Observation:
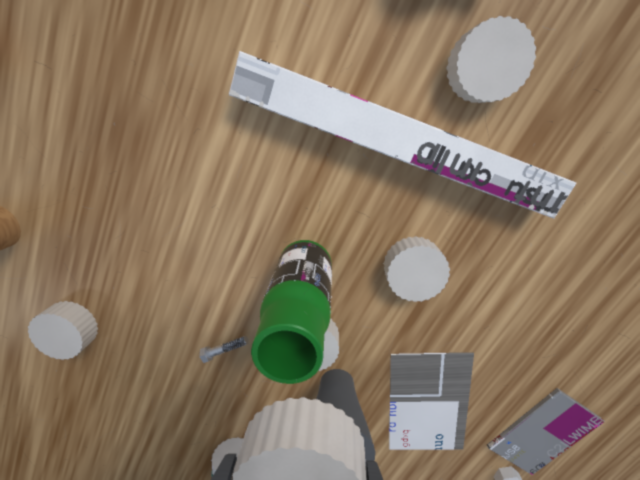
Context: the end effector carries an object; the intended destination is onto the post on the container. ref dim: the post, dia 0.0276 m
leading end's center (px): (304, 445)
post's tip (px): (286, 355)
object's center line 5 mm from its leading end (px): (302, 461)
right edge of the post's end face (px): (321, 360)
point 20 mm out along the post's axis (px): (278, 396)
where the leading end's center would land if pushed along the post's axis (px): (311, 364)
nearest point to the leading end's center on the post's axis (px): (271, 434)
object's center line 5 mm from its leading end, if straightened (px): (302, 461)
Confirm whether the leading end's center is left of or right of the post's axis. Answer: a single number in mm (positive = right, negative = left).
9.8
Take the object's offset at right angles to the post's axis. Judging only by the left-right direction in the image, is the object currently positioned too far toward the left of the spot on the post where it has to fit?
No
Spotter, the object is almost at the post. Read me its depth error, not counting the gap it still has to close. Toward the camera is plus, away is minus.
-2.3 mm
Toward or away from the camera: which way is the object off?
Away from the camera
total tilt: 2 deg
